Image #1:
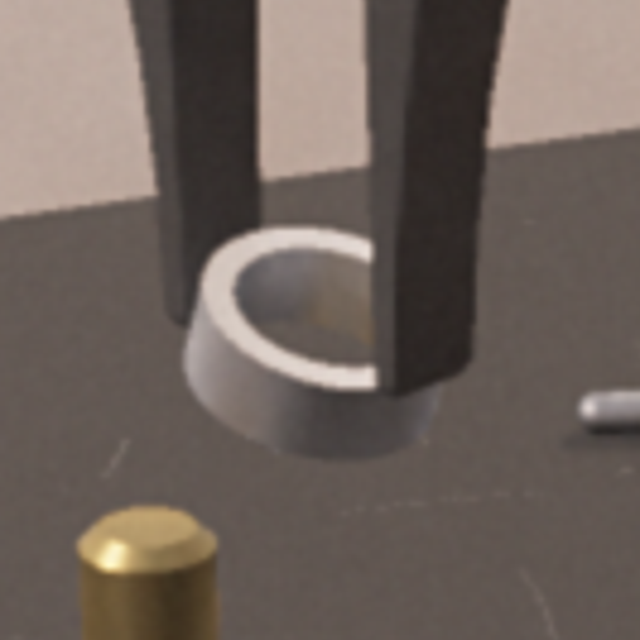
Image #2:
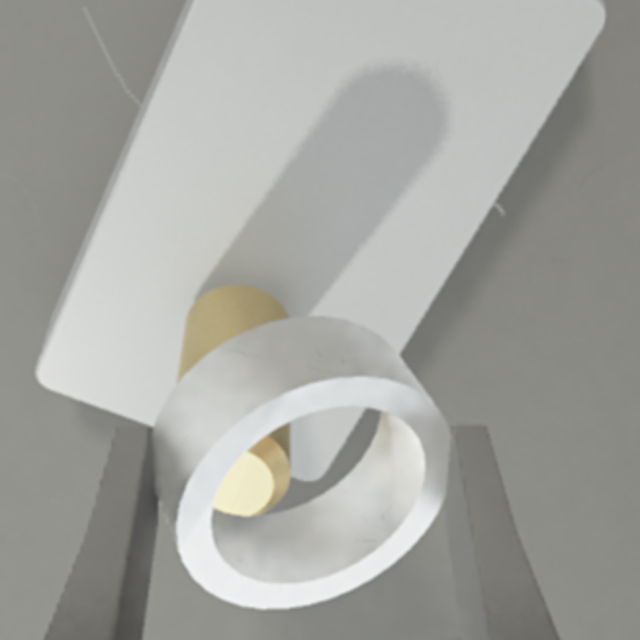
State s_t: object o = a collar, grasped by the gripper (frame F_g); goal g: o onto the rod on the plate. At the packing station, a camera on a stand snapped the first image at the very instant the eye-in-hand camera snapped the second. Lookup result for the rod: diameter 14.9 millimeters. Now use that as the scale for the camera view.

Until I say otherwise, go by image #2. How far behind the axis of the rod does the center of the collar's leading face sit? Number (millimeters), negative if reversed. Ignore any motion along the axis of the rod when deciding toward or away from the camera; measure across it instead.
-18.6

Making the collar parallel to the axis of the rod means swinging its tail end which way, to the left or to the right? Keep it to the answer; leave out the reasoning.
Left
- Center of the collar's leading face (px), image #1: [309, 382]
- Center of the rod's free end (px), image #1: [146, 527]
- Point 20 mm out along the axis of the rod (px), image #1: [141, 355]
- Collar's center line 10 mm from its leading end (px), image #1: [329, 309]
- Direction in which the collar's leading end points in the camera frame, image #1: [-0.16, 0.78, 0.61]
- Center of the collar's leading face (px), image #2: [283, 432]
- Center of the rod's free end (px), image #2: [226, 484]
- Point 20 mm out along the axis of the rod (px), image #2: [217, 610]
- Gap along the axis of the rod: 13.5 mm
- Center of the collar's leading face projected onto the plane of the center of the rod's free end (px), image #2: [284, 355]
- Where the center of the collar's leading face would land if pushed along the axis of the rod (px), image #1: [312, 496]

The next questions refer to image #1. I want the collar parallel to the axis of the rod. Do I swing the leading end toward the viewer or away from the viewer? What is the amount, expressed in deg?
16° toward

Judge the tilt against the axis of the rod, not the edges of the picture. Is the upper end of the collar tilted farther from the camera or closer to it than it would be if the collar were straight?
closer

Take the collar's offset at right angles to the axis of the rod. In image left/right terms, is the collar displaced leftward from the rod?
No

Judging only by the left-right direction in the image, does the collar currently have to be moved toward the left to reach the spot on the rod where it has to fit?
Yes
